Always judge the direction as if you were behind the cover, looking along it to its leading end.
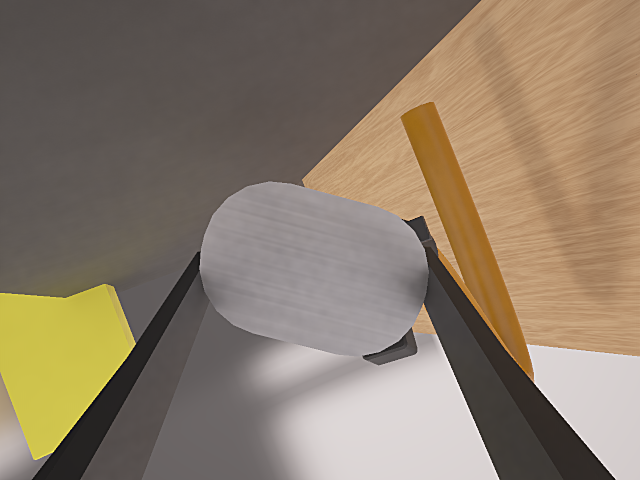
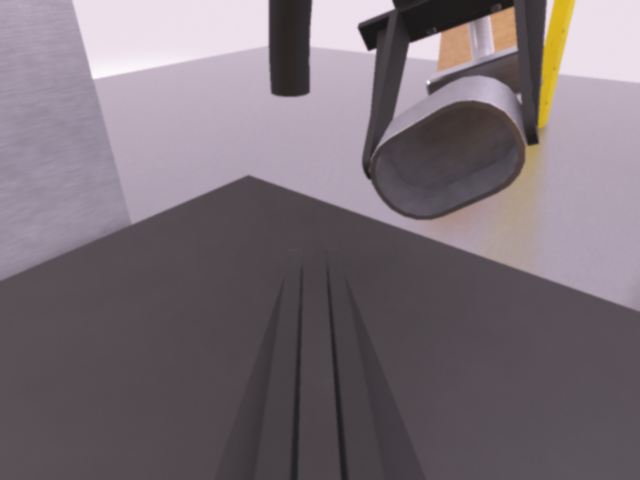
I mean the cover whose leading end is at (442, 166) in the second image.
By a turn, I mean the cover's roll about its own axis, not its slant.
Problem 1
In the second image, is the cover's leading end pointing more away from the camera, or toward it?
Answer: Toward
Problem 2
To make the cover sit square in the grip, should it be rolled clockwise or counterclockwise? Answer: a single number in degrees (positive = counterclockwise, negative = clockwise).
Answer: 16
